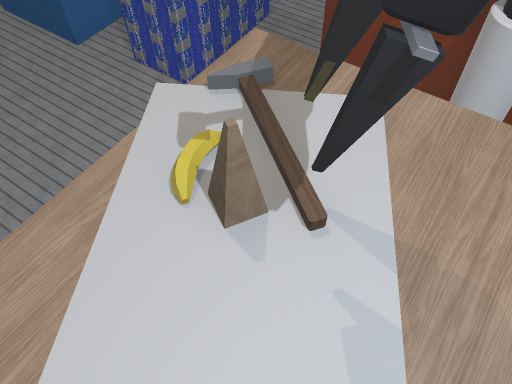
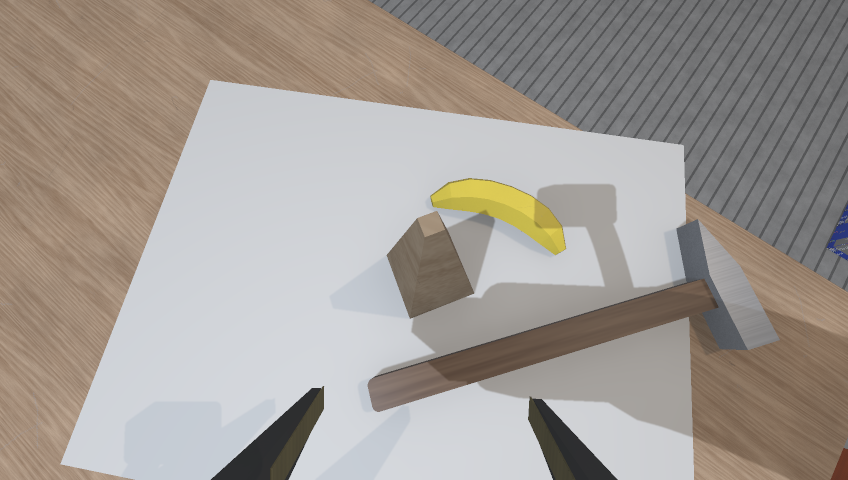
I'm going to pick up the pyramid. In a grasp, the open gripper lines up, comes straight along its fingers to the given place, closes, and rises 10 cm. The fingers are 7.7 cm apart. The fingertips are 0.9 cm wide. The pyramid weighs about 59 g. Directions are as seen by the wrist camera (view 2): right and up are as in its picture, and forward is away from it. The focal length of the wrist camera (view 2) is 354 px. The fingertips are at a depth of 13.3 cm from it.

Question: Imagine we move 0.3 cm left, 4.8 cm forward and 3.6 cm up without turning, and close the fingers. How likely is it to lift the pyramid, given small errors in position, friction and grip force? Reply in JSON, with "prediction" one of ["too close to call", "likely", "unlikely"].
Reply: {"prediction": "unlikely"}

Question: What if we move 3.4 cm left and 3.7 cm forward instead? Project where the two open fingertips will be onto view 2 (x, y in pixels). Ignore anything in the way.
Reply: [274, 363] and [433, 370]

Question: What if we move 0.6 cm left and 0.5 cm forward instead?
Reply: [311, 392] and [508, 402]

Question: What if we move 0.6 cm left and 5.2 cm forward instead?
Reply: [340, 353] and [487, 360]

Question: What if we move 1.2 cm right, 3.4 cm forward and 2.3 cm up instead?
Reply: [370, 317] and [533, 325]

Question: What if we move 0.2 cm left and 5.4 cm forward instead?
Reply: [348, 352] and [494, 359]

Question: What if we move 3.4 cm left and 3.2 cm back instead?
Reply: [173, 448] and [442, 462]

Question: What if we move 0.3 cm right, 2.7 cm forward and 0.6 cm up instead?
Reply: [348, 357] and [517, 365]

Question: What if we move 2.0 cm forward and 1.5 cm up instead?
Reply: [336, 341] and [515, 350]
